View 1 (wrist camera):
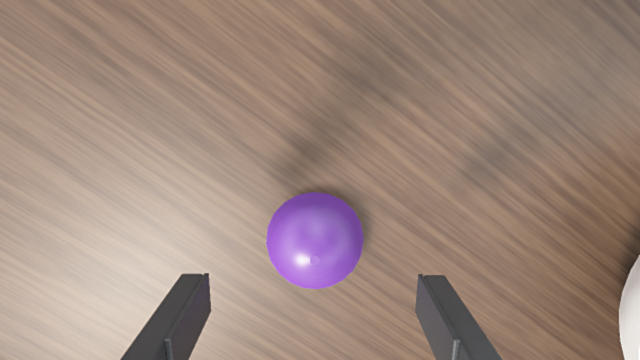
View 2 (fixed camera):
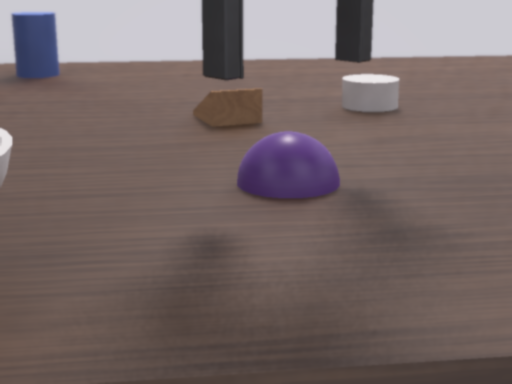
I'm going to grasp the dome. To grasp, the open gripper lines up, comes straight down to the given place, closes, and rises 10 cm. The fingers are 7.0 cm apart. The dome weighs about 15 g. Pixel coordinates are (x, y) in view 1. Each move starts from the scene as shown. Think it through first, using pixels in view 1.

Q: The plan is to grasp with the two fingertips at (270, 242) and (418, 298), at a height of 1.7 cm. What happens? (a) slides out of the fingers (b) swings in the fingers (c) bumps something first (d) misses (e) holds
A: Way in: clear.
The fingers overlap it by 0.6 cm from their tips.
They meet a corner or a slope.
That's too steep for friction to hold.
Answer: a

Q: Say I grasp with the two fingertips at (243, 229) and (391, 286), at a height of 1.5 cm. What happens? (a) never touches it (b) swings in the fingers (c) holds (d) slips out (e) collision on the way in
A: Way in: clear.
The fingers overlap it by 0.8 cm from their tips.
They meet a corner or a slope.
That's too steep for friction to hold.
Answer: d
